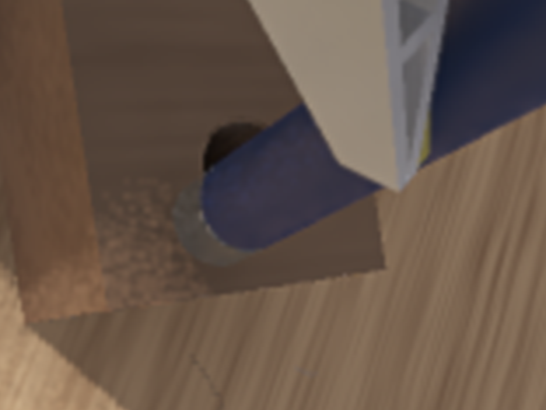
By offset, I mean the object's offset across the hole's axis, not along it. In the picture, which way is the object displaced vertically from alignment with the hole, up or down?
Down

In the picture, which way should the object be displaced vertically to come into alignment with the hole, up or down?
Up

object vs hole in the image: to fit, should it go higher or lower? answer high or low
high

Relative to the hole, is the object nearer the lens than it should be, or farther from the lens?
Nearer

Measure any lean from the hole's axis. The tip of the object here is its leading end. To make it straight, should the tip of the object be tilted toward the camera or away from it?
The tip should be tilted 3° toward the camera.

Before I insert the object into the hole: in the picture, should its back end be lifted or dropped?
Dropped

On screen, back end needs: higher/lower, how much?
Lower, 7°

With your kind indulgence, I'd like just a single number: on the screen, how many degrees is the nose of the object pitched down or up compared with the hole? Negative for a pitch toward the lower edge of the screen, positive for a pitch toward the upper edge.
-7°
